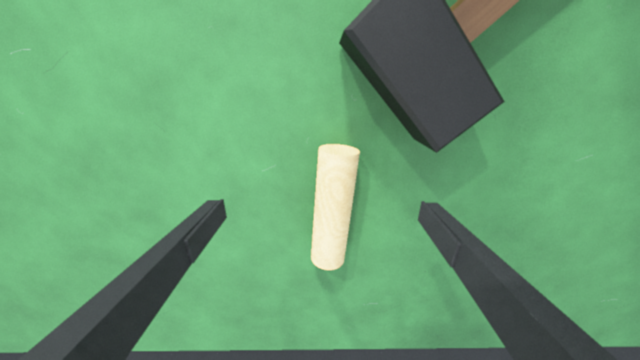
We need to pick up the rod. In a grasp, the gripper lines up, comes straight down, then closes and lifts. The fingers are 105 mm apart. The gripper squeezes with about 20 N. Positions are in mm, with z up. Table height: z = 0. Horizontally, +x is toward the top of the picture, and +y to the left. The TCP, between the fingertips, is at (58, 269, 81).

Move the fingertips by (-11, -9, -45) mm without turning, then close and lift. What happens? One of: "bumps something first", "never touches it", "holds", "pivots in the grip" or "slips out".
never touches it

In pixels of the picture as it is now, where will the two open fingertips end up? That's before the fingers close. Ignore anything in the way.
(263, 190) and (404, 192)
